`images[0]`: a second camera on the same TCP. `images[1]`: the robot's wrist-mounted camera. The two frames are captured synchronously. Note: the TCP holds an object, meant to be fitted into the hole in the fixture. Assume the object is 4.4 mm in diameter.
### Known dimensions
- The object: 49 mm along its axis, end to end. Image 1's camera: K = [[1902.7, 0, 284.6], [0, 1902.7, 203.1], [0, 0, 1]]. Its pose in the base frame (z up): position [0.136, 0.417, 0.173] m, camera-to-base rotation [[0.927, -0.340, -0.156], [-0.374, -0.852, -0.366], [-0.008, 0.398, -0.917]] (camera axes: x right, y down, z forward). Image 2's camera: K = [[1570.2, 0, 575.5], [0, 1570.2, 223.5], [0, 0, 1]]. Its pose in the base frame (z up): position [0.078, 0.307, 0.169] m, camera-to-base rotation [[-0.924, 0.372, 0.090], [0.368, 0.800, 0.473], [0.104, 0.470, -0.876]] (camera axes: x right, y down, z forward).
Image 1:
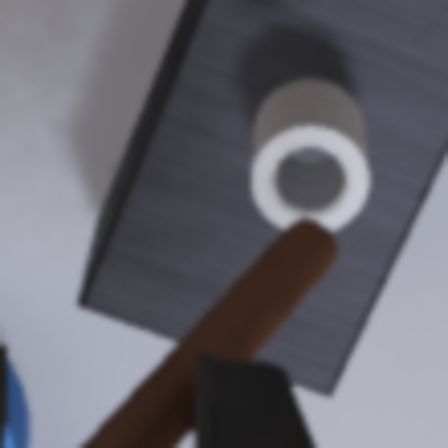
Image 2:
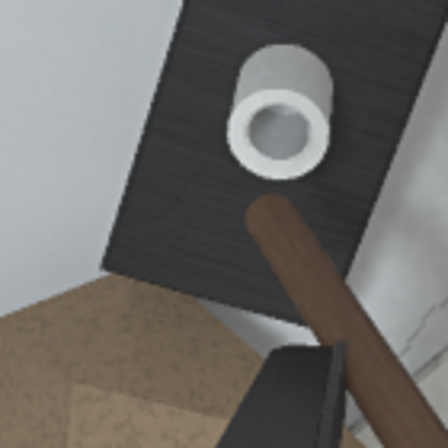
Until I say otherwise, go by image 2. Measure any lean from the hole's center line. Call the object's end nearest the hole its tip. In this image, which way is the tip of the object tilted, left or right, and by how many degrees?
Left, 20 degrees
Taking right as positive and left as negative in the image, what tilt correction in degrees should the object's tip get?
20°
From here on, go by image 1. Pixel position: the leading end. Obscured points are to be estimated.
(309, 246)
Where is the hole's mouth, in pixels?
(310, 181)
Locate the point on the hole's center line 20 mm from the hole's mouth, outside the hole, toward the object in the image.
(311, 289)
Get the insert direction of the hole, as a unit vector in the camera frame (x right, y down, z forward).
[0.01, -0.40, 0.92]
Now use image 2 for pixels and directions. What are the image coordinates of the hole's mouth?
(278, 134)
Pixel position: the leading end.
(270, 216)
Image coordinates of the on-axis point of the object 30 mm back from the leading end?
(387, 397)
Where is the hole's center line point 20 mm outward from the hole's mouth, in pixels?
(263, 234)
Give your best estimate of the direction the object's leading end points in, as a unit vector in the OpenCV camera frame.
[-0.44, -0.44, 0.78]
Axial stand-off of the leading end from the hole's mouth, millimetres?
14.8 mm
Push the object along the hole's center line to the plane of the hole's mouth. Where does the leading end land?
(280, 144)
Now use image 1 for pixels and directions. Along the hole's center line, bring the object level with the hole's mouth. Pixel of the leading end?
(308, 169)
